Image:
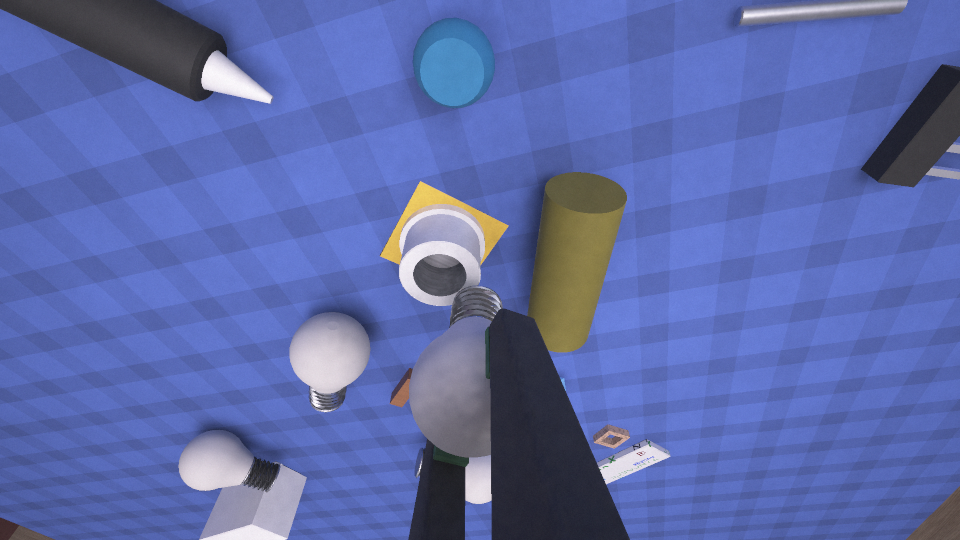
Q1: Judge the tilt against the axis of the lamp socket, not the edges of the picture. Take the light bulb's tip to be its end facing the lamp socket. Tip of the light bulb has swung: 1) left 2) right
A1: 2

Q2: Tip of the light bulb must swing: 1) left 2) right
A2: 1

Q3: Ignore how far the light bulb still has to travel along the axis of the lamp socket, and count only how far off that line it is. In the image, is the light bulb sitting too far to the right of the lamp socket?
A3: Yes

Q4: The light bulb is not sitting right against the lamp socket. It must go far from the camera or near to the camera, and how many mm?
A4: Near to the camera, by 4 mm.

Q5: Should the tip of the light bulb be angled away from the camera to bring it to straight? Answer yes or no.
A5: no

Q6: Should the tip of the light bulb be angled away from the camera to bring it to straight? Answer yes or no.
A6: no

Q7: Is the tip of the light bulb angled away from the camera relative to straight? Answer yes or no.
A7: yes
